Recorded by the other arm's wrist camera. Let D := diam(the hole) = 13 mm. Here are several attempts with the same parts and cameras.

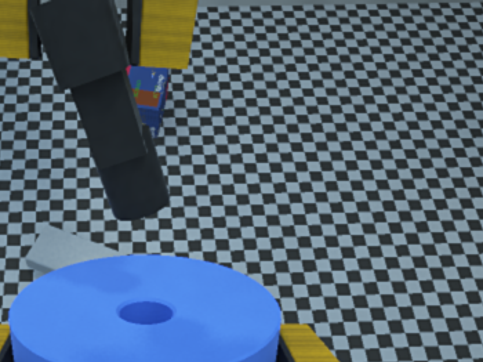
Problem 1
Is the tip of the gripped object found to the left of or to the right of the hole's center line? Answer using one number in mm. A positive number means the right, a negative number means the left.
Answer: -1
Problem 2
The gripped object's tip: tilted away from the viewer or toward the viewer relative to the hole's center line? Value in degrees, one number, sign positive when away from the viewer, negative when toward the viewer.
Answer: 4
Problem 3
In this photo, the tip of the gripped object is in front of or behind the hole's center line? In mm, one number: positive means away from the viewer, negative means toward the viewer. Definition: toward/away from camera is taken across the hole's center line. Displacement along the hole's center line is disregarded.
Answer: -2

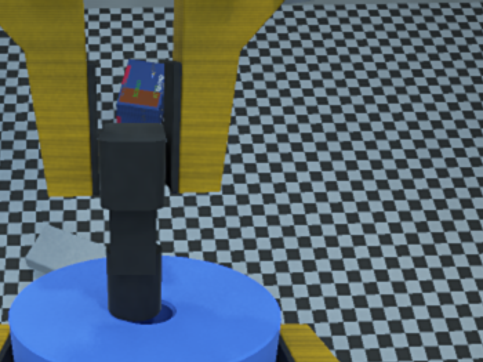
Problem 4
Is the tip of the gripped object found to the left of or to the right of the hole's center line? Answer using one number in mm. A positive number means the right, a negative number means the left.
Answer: -3
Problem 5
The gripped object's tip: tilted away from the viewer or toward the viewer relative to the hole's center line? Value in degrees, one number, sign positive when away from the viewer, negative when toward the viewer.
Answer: 0
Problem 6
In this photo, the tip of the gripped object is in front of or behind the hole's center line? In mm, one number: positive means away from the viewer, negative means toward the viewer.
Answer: 0

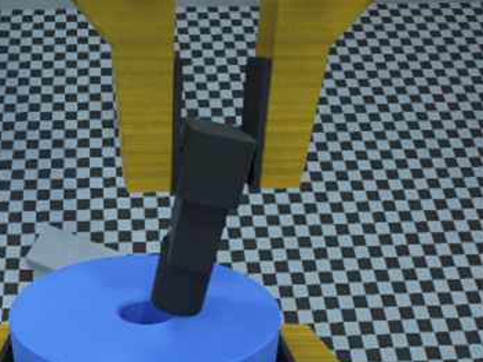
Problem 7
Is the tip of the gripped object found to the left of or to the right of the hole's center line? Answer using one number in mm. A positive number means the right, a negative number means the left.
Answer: 7
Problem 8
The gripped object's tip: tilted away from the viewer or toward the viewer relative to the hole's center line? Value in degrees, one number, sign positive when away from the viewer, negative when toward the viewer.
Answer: -1
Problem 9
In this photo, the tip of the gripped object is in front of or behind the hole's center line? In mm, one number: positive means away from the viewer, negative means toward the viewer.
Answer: 1

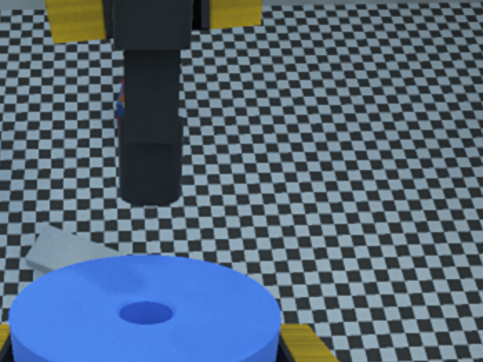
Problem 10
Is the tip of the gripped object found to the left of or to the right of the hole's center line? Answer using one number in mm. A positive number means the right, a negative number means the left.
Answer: 1
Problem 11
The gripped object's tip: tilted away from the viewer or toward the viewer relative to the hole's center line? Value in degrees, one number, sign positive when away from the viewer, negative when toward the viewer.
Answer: 2
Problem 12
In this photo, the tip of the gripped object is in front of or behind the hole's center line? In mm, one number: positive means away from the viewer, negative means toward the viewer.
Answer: -4

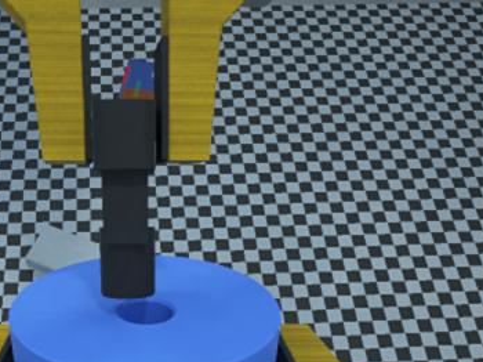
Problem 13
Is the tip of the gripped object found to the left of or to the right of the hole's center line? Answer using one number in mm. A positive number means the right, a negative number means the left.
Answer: -4
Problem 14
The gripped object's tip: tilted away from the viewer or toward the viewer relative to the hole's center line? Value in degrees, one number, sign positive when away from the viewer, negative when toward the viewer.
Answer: -15
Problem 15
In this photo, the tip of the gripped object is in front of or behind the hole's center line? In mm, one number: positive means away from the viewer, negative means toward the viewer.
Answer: -1

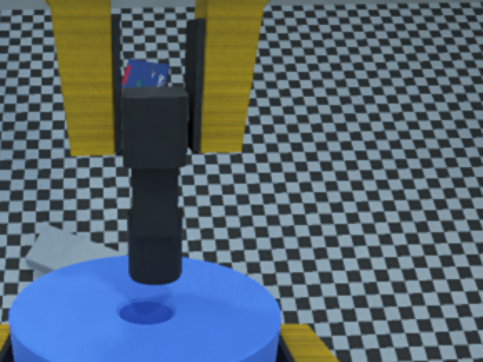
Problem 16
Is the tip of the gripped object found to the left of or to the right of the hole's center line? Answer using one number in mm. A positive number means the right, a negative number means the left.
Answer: 2
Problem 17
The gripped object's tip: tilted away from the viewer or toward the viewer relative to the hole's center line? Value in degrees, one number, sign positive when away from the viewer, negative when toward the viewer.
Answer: 0
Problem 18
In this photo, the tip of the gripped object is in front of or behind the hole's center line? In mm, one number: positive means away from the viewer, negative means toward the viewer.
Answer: 5

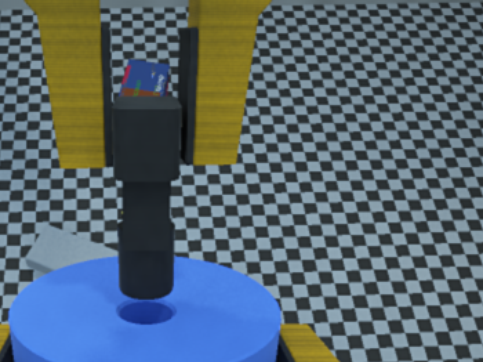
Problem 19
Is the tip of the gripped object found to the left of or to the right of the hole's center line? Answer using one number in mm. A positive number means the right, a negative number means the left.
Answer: 0
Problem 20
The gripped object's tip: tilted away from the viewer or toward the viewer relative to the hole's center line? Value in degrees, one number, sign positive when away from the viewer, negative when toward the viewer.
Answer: 0
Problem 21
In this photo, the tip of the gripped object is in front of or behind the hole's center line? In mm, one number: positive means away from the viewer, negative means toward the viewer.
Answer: 0

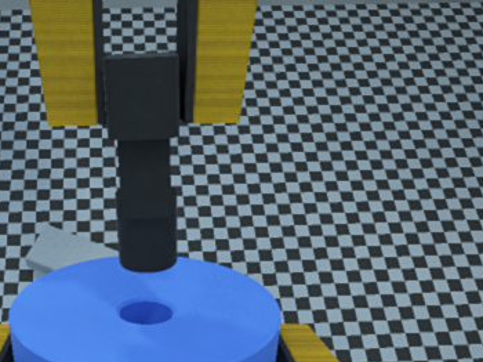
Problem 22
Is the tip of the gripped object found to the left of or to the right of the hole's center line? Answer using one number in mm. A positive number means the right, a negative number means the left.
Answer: 0
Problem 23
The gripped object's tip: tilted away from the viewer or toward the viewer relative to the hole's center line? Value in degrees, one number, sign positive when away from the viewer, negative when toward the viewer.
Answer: 0
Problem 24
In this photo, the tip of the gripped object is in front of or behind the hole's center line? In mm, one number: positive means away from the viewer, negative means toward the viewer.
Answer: -4
